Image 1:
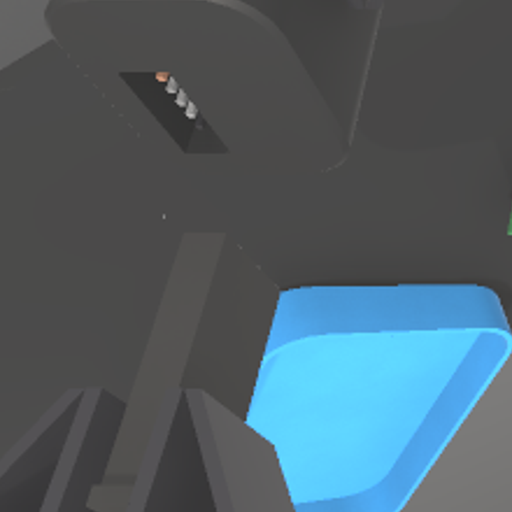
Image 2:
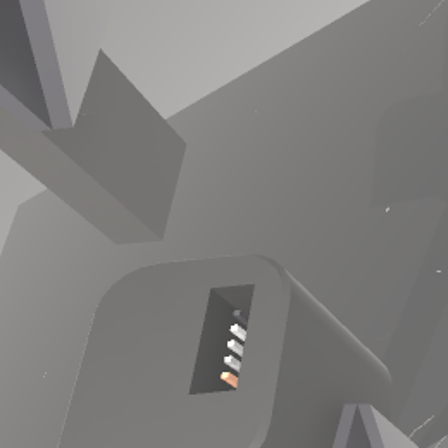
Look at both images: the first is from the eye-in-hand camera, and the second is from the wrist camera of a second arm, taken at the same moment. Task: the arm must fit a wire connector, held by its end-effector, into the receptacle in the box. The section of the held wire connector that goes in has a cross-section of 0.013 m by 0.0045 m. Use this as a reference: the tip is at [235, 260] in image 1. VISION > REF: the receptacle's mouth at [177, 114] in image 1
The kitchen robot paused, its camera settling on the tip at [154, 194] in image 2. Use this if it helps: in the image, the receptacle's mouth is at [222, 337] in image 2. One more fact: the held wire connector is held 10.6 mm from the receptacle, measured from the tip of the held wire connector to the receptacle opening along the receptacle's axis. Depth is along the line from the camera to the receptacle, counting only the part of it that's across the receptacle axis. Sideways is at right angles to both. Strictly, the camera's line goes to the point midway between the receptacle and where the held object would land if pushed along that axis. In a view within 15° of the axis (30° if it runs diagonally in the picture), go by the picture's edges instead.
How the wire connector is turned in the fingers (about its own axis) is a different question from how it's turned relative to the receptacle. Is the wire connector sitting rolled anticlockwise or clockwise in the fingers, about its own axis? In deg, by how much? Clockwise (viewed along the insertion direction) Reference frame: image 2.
0°

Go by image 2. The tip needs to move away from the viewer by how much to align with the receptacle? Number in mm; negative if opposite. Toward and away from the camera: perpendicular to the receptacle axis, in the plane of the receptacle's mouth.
-10.5

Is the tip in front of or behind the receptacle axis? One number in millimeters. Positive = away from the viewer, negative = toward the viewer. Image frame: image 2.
10.5

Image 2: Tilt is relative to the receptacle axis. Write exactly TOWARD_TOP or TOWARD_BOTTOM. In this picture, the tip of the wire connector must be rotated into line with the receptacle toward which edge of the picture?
TOWARD_TOP

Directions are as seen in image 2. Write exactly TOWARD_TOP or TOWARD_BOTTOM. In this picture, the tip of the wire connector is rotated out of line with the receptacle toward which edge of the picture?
TOWARD_BOTTOM

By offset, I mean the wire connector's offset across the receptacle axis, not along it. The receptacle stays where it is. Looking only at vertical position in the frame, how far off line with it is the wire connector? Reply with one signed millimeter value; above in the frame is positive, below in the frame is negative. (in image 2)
+7.1 mm

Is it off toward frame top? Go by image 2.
Yes

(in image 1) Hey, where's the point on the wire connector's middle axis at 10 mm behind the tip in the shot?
[211, 342]

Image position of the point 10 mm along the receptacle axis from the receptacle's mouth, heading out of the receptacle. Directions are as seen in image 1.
[150, 193]

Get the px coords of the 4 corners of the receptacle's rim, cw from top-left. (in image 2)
[210, 288], [255, 283], [235, 389], [188, 395]

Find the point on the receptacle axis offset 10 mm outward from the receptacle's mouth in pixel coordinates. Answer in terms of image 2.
[162, 293]

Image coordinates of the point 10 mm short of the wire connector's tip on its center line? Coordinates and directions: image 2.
[87, 129]

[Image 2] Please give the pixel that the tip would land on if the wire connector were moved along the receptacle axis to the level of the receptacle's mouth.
[215, 248]

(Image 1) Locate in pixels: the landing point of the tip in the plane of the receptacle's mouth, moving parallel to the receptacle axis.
[257, 182]

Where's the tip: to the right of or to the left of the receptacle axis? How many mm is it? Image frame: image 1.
Right, 9.3 mm

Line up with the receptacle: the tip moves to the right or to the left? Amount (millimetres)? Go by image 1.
Left, 9.3 mm

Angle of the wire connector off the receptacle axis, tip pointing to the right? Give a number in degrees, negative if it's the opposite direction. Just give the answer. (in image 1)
1

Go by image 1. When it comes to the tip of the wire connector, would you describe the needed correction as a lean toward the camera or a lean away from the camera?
Away

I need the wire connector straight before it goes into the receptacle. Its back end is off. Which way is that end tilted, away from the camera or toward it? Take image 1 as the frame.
Away from the camera.
